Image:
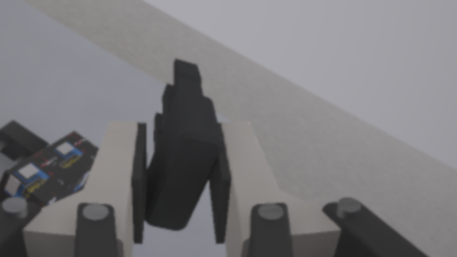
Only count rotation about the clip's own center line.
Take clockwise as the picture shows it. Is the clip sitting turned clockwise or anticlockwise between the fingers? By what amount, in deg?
17 degrees clockwise
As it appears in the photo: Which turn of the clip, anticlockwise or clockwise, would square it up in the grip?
Anticlockwise
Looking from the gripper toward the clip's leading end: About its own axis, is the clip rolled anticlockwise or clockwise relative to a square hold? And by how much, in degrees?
17 degrees clockwise
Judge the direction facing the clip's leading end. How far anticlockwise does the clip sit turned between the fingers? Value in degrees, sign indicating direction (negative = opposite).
17
